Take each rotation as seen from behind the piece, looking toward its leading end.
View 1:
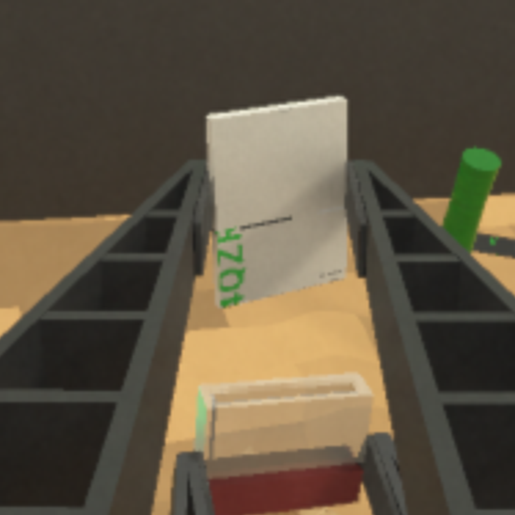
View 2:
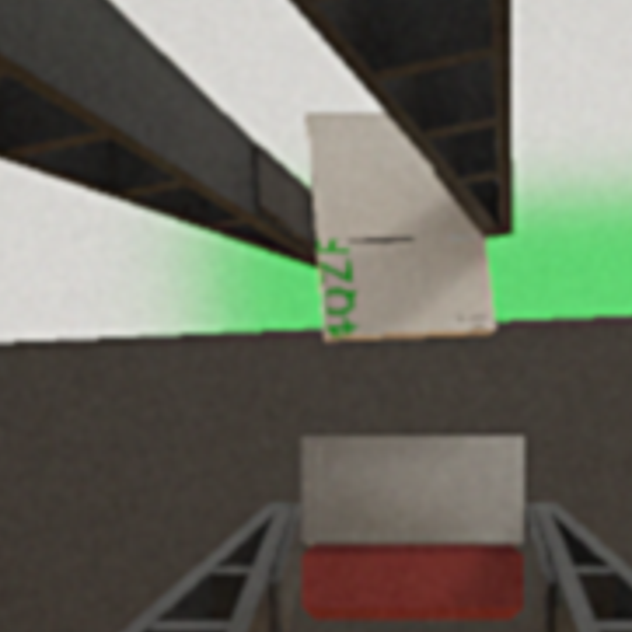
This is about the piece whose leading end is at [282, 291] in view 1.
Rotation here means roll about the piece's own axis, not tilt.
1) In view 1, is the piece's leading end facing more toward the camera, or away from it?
away
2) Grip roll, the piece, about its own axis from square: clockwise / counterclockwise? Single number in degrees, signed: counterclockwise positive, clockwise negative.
28
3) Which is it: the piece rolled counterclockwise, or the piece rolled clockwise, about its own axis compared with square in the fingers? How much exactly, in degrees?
counterclockwise, 28°
